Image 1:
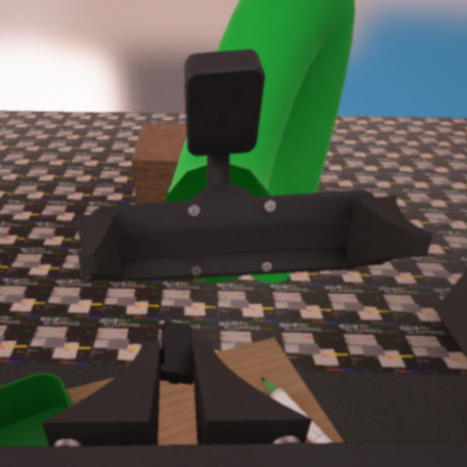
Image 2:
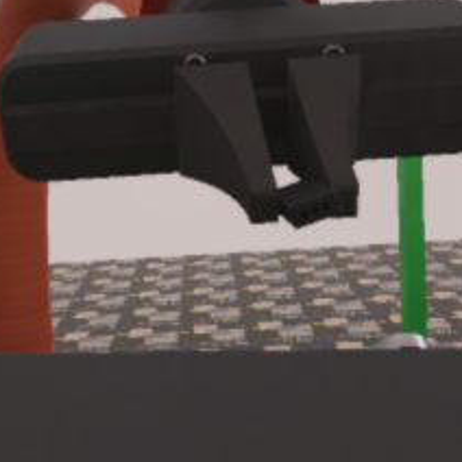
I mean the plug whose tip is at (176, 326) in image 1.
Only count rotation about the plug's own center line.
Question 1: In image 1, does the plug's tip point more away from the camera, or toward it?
Away
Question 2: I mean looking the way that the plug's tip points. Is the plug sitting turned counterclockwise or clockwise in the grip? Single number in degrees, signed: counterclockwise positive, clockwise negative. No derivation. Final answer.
-16
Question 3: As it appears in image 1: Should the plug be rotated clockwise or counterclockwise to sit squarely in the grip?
Counterclockwise
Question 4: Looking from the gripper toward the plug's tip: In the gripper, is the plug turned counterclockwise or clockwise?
Clockwise
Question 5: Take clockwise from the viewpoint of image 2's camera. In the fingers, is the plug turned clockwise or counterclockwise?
Counterclockwise
